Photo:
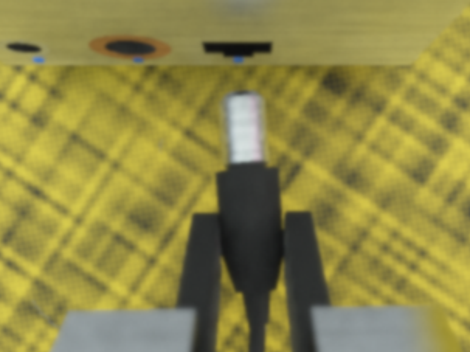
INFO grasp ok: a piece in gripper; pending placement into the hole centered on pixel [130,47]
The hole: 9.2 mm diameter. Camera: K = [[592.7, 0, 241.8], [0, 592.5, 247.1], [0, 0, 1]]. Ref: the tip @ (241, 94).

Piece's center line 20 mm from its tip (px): (249, 203)
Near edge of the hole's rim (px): (128, 40)
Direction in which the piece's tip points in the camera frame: [-0.08, -1.00, -0.01]
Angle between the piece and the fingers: 61 degrees
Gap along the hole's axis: 7.9 mm
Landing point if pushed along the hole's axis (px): (241, 51)
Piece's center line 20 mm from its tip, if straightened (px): (240, 204)

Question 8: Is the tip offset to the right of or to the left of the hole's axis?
Right

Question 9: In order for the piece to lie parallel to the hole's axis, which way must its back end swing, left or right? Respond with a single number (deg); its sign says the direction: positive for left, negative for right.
5

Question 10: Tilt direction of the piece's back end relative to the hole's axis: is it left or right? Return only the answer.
Right

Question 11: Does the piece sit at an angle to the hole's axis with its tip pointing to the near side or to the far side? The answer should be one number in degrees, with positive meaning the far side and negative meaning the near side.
2
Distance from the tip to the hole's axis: 19.9 mm
